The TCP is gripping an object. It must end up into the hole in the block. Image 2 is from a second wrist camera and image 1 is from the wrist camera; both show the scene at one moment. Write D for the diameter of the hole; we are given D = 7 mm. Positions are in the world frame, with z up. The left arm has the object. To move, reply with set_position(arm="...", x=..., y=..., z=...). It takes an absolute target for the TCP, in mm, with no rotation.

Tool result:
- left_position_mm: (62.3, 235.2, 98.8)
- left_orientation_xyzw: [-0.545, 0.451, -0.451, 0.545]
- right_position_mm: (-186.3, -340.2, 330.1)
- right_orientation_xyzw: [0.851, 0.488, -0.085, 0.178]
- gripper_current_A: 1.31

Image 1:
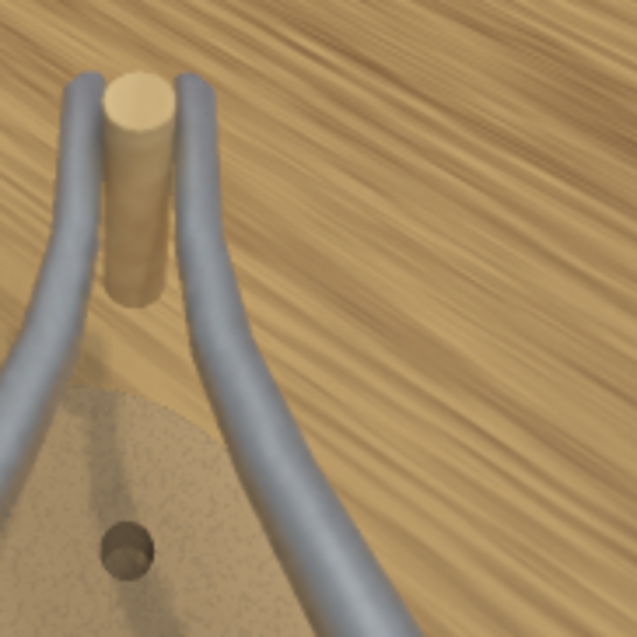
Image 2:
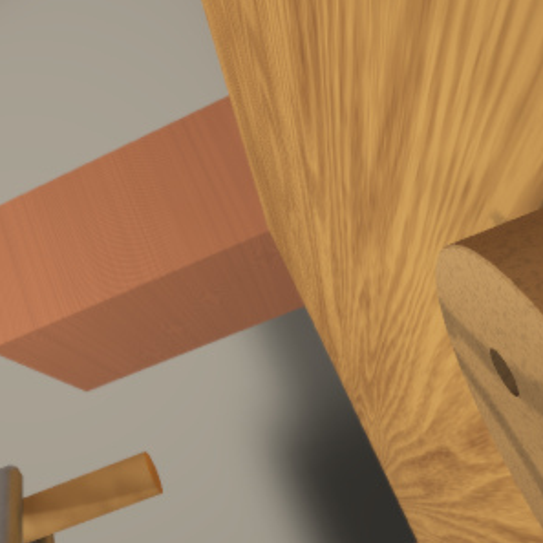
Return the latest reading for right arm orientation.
[0.851, 0.488, -0.085, 0.178]
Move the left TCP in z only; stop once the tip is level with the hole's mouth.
set_position(arm="left", x=62.3, y=235.2, z=48.0)
